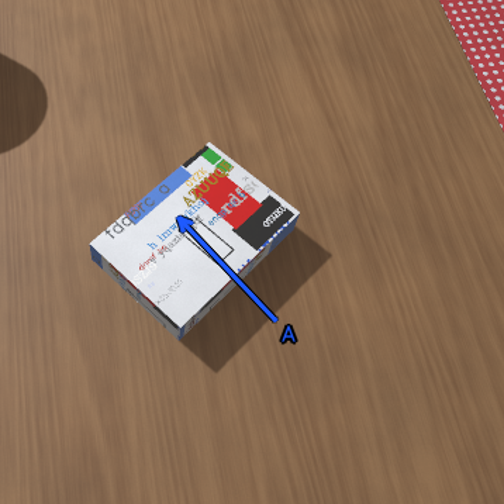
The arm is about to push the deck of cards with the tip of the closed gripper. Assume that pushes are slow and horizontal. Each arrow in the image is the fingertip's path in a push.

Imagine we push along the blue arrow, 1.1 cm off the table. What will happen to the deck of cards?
It slides along with almost no turn.
